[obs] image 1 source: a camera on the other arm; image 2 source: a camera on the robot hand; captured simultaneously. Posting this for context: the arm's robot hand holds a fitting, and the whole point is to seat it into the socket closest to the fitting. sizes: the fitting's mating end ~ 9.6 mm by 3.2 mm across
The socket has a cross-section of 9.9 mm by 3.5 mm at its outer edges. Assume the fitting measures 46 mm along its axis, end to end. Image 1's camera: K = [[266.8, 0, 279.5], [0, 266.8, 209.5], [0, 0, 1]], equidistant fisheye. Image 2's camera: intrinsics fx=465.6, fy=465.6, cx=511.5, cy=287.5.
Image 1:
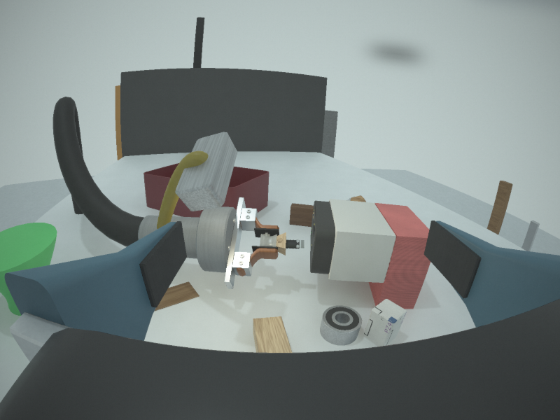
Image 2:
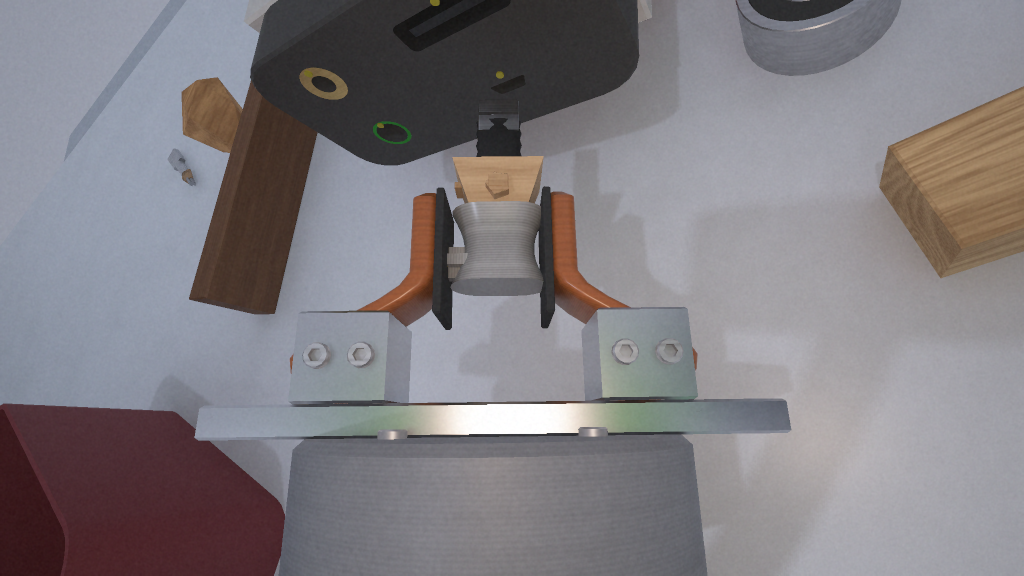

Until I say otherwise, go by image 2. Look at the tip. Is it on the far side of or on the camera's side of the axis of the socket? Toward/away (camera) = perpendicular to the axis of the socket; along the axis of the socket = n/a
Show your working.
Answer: Image 2: tip at [498, 103], socket at [509, 85]
Image 1: tip at [304, 244], socket at [311, 248]
Let g be the gap along the axis, d the offset away from image 2's camera, and s the offset to the right in image 2
s ≈ -2.5 mm
In image 2 it looks 4.2 mm out along the axis: 0.77 g + 0.64 d + 0.01 s = 4.2
In image 1 it looks 8.3 mm out along the axis: 1.0 g + 0.05 d - 0.02 s = 8.3
Solving: g = 8.4 mm, d = -3.5 mm
So: camera's side

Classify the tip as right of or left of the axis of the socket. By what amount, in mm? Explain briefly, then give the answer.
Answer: Tip at [498, 103], socket at [509, 85]
Gap along the axis ≈ 8.4 mm
Pushed straight in, it lands at [500, 75]
Its miss has a component of 10.0 px left
Scale that way ≈ 3.97 px/mm
Offset = 10.0 / 3.97 = 2.5 mm
So: left, 2.5 mm

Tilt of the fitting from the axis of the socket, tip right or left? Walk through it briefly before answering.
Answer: Tip at [498, 103]
30 mm back along its center line: [499, 217]
If it were straight, that would be at [490, 216]
The difference has a component of 8.4 px right
At about 4.45 px/mm, that's 8.4 / 4.45 = 1.9 mm
Its rear end leans asin(1.9 / 30) = 4° that way, so its tip points left
So: left

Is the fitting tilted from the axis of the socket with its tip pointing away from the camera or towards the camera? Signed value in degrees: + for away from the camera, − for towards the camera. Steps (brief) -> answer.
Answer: Tip at [498, 103]
30 mm back along its center line: [499, 217]
If it were straight, that would be at [490, 216]
The difference has a component of 0.2 px away from the camera
At about 1.89 px/mm, that's 0.2 / 1.89 = 0.1 mm
Its rear end leans asin(0.1 / 30) = 0° that way
So: 0

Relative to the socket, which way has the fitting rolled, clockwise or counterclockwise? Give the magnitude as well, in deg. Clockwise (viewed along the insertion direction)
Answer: clockwise, 32 deg

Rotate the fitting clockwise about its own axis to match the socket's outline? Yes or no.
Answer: no

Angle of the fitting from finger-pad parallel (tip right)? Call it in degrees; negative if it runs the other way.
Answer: 0
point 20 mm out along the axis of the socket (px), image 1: [293, 247]
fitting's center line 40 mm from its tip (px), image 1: [266, 243]
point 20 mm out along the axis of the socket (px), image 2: [505, 154]
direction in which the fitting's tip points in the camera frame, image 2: [-0.01, -0.96, 0.28]
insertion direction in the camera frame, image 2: [0.05, -0.96, 0.28]
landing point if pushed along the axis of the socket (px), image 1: [312, 245]
